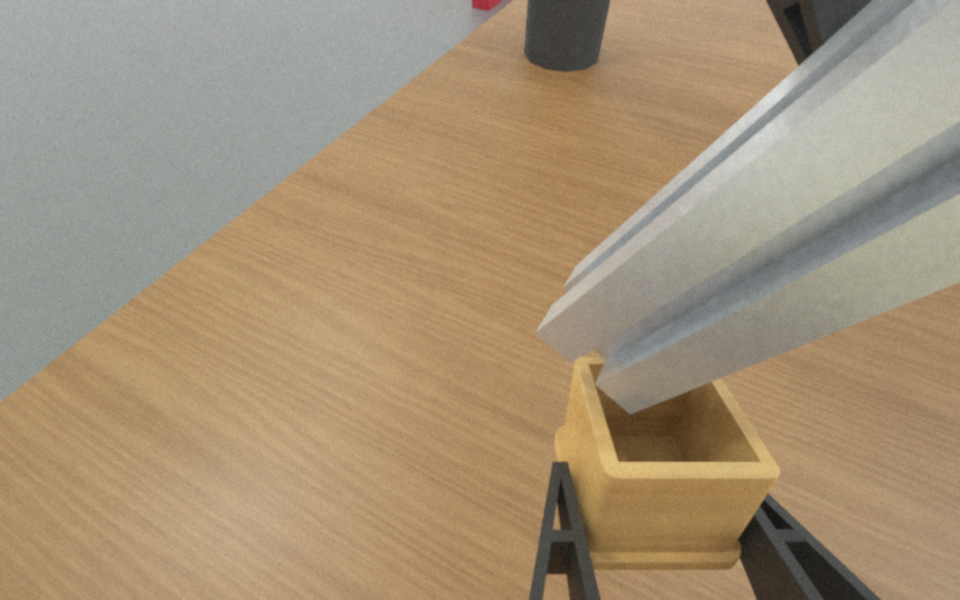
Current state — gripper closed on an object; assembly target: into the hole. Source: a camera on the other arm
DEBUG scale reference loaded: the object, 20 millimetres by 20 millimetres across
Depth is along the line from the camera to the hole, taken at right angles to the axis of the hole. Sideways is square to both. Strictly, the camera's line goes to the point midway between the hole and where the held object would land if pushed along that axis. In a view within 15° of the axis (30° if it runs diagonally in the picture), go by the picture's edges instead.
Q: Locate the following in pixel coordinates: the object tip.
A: [601, 333]
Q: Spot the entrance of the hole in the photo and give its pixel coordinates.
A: [664, 407]
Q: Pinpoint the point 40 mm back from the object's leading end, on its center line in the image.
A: [854, 168]
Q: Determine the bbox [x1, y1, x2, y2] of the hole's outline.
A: [588, 364, 761, 461]
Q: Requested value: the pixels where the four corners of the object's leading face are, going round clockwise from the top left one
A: [576, 265], [656, 333], [630, 414], [534, 333]
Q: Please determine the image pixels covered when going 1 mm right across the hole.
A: 6.8
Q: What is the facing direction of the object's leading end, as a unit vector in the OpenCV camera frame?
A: [-0.44, 0.48, 0.76]
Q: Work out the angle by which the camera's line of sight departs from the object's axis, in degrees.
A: 50 degrees
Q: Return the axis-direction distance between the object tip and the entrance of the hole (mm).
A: 7 mm
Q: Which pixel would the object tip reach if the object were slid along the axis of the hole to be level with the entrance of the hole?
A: [595, 363]
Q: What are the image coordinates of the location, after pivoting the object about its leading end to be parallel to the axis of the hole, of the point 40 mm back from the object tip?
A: [653, 74]
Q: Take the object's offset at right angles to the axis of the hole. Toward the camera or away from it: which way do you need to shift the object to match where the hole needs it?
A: Toward
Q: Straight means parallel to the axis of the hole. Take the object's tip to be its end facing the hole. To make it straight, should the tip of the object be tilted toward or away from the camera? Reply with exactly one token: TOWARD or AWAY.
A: TOWARD
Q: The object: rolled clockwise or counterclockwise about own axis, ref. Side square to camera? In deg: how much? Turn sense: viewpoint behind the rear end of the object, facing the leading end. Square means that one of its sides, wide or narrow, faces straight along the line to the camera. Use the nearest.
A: counterclockwise, 22 degrees
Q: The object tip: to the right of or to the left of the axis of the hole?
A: left
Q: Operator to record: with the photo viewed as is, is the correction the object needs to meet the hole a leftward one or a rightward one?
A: Rightward
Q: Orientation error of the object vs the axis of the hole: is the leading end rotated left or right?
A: left
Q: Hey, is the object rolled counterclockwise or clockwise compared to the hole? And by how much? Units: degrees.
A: clockwise, 27 degrees
